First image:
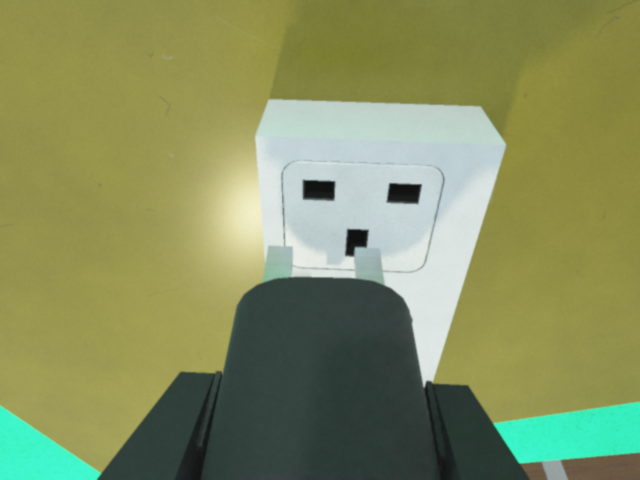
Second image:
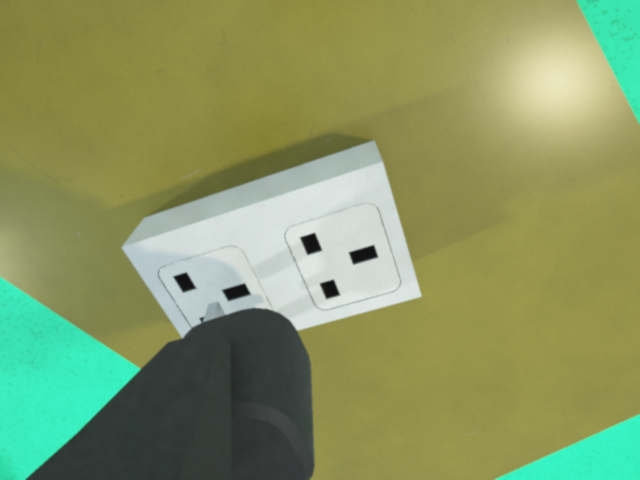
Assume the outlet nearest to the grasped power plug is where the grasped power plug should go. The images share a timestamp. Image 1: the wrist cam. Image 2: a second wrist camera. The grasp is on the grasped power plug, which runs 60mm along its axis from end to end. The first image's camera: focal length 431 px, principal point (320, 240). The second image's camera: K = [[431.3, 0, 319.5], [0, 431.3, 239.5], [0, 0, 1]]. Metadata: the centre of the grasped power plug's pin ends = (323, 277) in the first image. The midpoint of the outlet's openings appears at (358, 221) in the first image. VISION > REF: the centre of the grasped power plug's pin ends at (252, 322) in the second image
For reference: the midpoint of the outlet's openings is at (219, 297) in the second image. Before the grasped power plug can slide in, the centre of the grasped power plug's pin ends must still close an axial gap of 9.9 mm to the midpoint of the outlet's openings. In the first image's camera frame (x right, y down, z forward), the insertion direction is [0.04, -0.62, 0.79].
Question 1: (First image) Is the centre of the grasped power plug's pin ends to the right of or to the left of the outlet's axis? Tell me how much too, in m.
0.0096 m left
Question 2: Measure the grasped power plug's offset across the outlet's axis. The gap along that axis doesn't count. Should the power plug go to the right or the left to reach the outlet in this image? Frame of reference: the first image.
The right
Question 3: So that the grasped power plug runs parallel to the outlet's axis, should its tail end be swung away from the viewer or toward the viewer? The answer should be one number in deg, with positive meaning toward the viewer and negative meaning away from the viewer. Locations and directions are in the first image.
2.9
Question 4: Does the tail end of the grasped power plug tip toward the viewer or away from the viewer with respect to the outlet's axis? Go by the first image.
Away
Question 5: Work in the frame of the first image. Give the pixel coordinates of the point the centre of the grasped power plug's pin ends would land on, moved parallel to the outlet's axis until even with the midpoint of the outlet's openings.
(324, 253)
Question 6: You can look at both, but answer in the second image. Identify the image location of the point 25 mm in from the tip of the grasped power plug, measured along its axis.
(245, 370)
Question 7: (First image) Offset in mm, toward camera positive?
-11.3 mm
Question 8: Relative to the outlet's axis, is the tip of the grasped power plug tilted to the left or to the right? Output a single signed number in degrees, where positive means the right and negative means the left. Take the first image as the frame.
-1.4
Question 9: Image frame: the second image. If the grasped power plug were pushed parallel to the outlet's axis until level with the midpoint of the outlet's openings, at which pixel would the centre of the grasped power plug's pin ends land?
(255, 306)
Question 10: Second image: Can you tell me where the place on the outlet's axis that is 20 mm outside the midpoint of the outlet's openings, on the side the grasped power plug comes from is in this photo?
(208, 331)
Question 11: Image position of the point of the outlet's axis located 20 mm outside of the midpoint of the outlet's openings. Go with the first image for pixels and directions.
(361, 271)
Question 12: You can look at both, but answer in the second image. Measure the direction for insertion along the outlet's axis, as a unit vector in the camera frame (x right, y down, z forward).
[-0.01, -0.50, 0.87]
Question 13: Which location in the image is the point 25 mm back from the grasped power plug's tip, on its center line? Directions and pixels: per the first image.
(321, 356)
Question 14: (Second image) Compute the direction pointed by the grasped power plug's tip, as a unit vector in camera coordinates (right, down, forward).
[-0.05, -0.46, 0.89]
